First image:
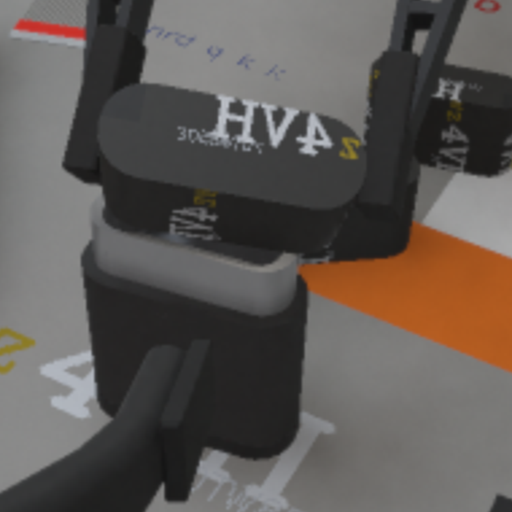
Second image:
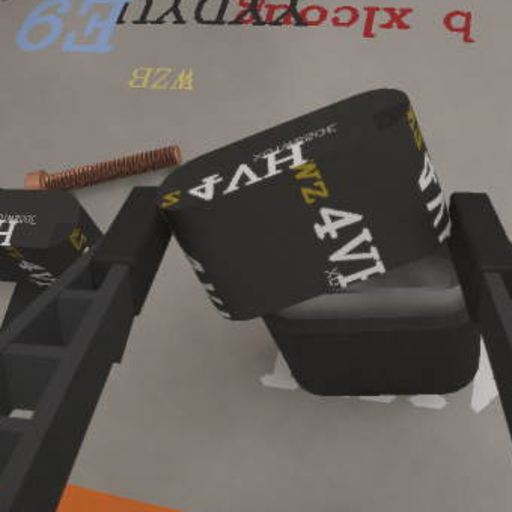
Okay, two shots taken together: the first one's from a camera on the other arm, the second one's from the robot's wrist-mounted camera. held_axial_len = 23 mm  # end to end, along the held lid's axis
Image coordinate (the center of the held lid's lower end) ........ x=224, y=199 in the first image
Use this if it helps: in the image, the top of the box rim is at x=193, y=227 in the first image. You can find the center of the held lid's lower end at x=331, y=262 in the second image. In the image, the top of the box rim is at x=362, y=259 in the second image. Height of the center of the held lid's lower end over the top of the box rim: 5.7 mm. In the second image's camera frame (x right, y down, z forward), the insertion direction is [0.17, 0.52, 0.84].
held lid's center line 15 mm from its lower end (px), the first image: x=231, y=165
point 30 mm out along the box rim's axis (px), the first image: x=190, y=86
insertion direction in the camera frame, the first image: [-0.10, 0.72, 0.68]
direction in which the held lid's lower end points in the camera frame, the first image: [-0.21, 0.30, 0.93]
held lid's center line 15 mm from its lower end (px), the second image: x=298, y=189
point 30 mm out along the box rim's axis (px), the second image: x=340, y=163
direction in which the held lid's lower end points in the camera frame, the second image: [0.37, 0.80, 0.47]
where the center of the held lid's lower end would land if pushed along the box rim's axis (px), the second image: x=336, y=277
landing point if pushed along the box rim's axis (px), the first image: x=224, y=223
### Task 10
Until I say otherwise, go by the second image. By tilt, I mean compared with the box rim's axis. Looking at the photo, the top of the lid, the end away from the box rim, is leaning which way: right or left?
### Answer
left
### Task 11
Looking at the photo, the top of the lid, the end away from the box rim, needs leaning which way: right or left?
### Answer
right
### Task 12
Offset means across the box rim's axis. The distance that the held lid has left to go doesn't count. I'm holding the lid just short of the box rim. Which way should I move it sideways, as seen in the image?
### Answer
Right.
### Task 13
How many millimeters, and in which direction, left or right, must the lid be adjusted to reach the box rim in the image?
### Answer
5.1 mm, right
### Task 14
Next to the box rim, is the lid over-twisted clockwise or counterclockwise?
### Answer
counterclockwise
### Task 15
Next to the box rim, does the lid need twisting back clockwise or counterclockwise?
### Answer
clockwise
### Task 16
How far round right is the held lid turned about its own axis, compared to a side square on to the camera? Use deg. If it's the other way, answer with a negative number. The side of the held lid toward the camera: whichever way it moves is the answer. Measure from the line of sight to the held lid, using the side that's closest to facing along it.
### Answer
-8
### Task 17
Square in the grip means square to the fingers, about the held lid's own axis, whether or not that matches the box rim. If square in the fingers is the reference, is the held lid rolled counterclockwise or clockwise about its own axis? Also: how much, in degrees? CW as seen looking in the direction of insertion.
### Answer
6 degrees counterclockwise
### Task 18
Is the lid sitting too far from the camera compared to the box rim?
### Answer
No
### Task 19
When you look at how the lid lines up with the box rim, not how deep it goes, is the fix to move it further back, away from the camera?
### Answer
Yes
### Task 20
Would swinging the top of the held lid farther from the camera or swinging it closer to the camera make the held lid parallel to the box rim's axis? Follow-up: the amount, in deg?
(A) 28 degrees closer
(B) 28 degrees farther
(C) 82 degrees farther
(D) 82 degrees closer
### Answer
A
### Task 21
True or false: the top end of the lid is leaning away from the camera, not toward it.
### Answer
True
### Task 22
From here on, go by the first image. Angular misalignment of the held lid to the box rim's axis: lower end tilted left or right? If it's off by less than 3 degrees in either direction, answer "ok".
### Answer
left
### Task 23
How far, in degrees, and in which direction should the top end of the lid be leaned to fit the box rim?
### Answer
4° to the left
